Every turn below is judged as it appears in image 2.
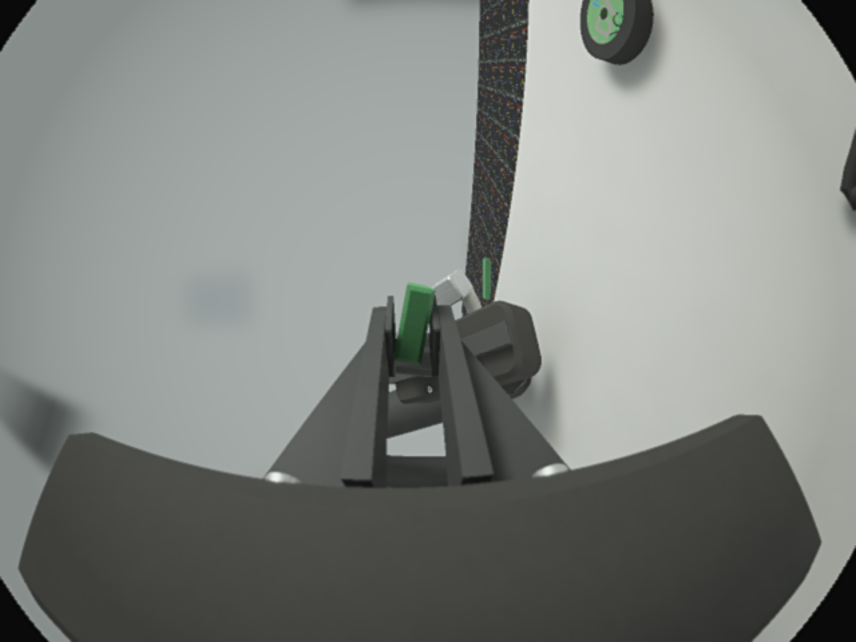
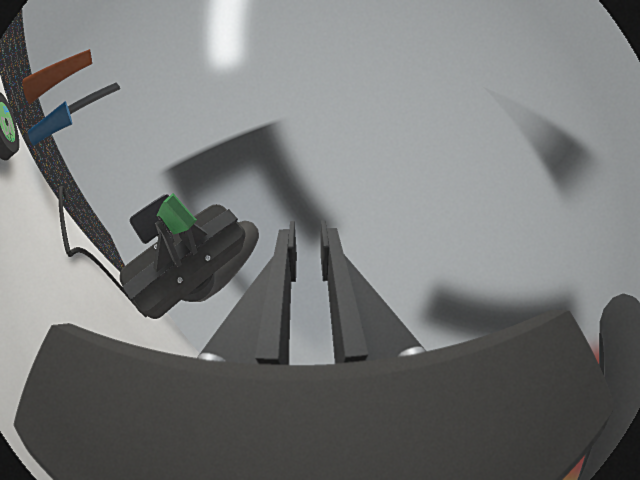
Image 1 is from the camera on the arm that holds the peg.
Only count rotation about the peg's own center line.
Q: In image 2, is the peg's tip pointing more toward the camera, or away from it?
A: toward
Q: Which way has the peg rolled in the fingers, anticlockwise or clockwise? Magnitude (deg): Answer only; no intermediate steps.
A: 12° anticlockwise
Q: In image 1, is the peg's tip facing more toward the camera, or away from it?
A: away
